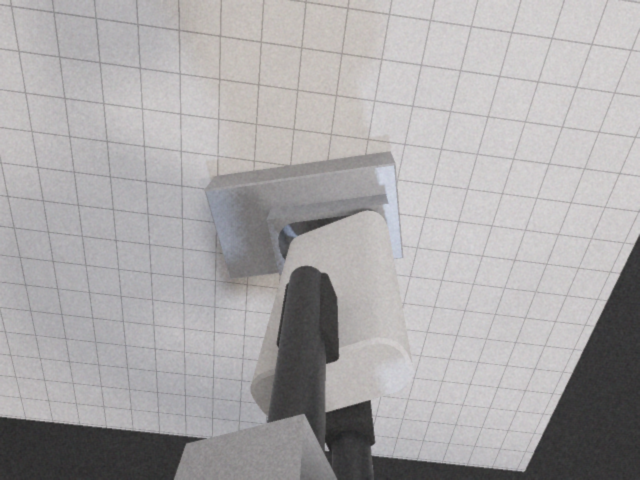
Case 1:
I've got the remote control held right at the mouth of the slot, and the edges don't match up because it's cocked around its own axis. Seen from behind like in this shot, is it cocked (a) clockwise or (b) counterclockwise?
b

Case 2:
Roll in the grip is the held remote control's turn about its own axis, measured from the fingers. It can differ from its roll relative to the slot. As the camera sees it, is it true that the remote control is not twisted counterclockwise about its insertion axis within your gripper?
No

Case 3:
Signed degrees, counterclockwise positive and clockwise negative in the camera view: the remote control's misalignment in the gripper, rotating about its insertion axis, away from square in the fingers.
4°

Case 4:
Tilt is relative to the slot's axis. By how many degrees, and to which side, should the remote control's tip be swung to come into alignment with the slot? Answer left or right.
2 degrees, left

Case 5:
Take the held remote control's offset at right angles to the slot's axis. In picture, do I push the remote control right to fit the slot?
No

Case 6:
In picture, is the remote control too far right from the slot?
Yes
